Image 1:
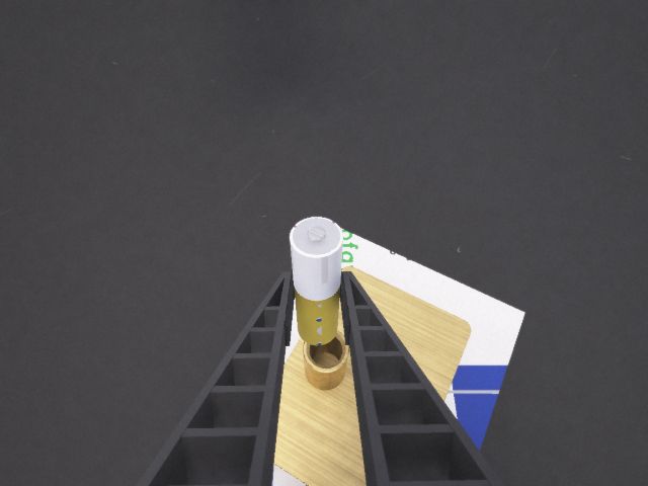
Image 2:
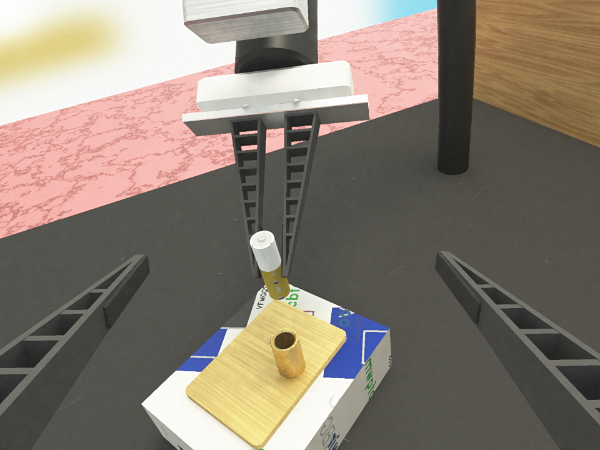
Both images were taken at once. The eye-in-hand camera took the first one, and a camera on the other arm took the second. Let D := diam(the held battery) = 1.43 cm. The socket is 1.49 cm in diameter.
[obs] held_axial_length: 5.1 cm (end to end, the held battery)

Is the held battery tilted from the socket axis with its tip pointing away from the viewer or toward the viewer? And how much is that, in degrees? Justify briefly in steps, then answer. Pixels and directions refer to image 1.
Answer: If it were straight, the held battery would be seen about 21° from end-on
It's seen about 29° from end-on
Its back end leans 29 - 21 = 8° away from the viewer, so its tip points toward the viewer
=> 8° toward

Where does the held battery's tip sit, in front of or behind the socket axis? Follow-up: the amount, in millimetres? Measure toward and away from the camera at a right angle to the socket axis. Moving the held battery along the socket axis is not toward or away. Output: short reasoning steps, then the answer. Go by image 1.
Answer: Image 1: tip at [317, 327], socket at [325, 348]
Image 2: tip at [279, 291], socket at [284, 339]
Let g be the gap along the axis, d the offset away from image 1's camera, and s the offset to the right in image 1
s ≈ -3.4 mm
In image 1 it looks 7.2 mm out along the axis: 0.31 g + 0.95 d + 0.03 s = 7.2
In image 2 it looks 30.0 mm out along the axis: 0.65 g - 0.7 d + 0.31 s = 30.0
Solving: g = 41.5 mm, d = -5.8 mm
=> 5.8 mm in front

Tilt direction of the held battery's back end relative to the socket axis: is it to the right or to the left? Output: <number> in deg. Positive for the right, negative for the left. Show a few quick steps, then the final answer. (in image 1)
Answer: Tip at [317, 327]
50 mm back along its center line: [316, 235]
If it were straight, that would be at [317, 256]
The difference has a component of 1.1 px to the left
At about 3.83 px/mm, that's 1.1 / 3.83 = 0.3 mm
Its back end leans asin(0.3 / 50) = 0° that way
=> 0
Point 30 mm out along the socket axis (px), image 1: [326, 323]
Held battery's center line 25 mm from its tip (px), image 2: [271, 267]
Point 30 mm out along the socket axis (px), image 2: [276, 310]
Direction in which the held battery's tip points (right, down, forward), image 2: [0.17, 0.71, 0.68]
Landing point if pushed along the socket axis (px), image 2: [290, 332]
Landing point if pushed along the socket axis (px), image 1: [317, 362]
